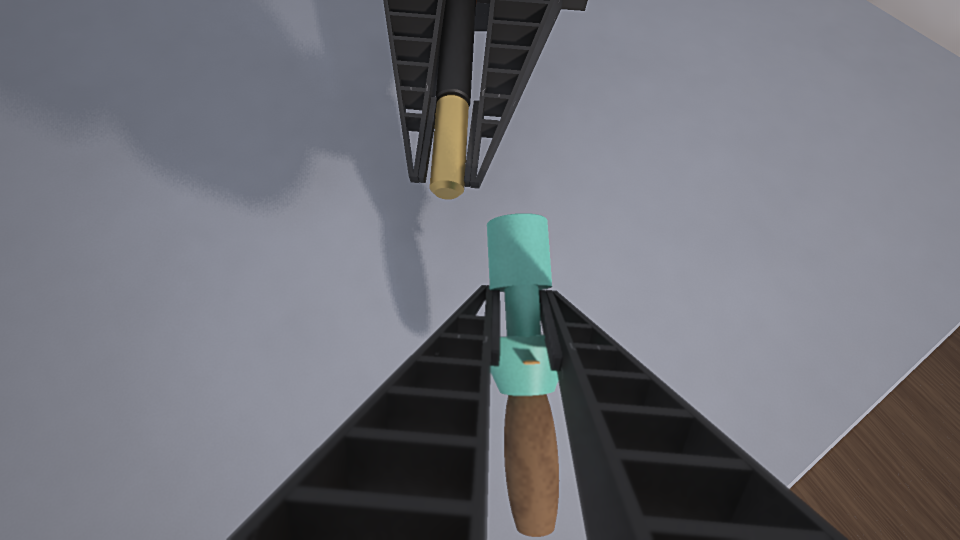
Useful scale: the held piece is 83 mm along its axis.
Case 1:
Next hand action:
Swing the held piece's tail end 5° left and 8° toward the camera, pivoting on its leading end. Move the held piece 22.9 mm left and 16.3 mm away from the camera. Then slide it straight on.

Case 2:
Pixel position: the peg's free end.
(446, 193)

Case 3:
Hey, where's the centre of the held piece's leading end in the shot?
(516, 222)

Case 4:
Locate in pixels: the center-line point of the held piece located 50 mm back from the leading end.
(527, 397)

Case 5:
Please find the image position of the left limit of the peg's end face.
(434, 193)

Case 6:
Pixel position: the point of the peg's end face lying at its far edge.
(447, 199)

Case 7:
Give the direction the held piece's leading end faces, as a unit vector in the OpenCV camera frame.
[-0.04, -0.99, 0.16]

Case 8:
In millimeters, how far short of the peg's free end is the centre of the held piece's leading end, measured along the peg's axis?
16.8 mm

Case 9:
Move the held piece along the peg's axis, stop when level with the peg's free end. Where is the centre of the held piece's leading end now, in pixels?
(517, 172)
